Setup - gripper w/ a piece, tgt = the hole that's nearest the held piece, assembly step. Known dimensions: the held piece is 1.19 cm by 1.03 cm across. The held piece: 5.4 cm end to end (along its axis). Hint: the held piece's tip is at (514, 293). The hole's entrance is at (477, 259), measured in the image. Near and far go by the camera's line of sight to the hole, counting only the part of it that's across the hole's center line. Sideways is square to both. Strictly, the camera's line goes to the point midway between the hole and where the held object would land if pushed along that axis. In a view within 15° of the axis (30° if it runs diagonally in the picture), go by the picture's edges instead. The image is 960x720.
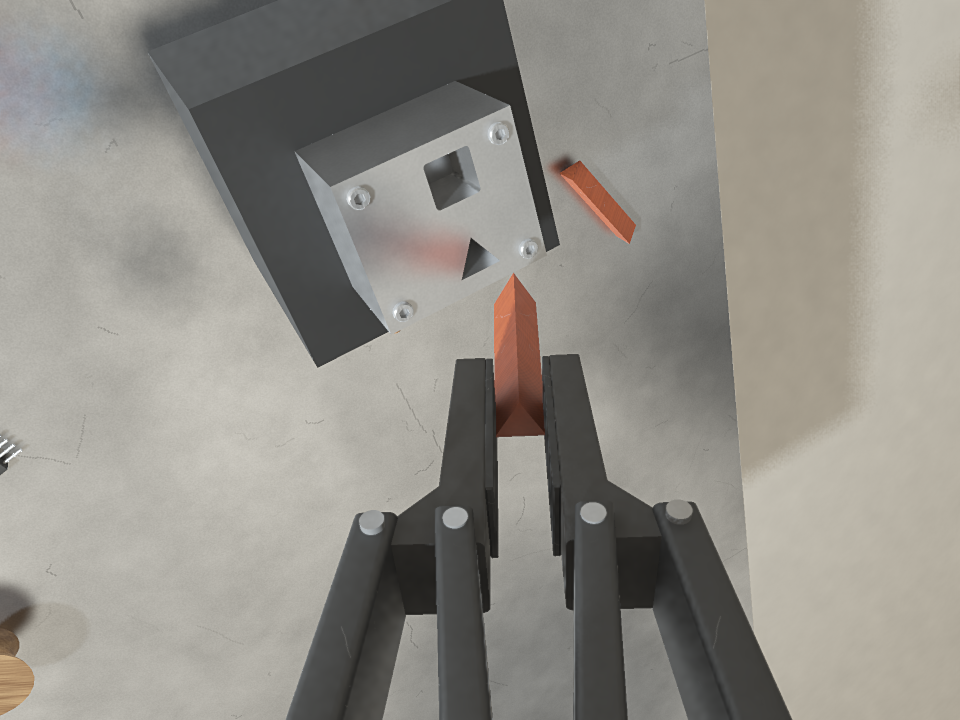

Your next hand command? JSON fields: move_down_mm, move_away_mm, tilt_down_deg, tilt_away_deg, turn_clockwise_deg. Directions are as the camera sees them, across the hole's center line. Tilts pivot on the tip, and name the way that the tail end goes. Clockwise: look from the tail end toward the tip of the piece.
{"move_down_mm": -0.7, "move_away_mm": -7.4, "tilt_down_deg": -24, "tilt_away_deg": 14, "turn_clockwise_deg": -11}
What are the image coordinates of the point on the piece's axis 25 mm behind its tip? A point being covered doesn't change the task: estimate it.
(516, 347)
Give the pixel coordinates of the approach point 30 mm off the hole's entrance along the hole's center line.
(528, 301)
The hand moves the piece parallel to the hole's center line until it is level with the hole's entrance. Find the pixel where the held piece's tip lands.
(492, 274)
